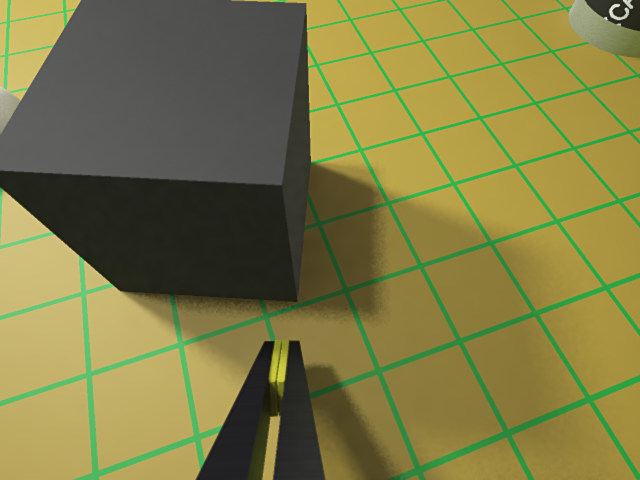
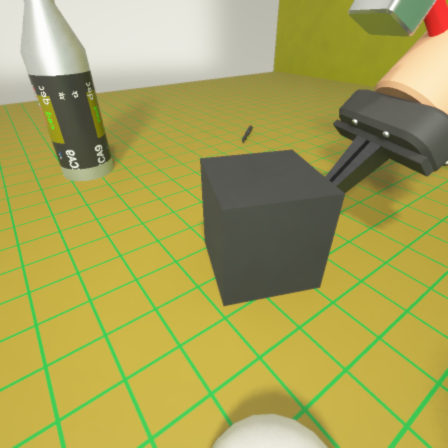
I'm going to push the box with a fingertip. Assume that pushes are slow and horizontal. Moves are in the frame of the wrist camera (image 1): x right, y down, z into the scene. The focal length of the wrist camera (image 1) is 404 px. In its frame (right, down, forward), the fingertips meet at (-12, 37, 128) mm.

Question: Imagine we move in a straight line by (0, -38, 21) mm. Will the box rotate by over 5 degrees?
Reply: Yes.

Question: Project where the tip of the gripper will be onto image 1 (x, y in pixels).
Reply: (288, 235)

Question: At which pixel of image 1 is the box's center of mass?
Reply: (202, 164)

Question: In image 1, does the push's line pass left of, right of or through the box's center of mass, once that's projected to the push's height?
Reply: Right of it

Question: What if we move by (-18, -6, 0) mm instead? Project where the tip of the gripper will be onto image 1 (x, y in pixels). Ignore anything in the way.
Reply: (227, 336)

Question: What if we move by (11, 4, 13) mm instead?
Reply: (318, 356)
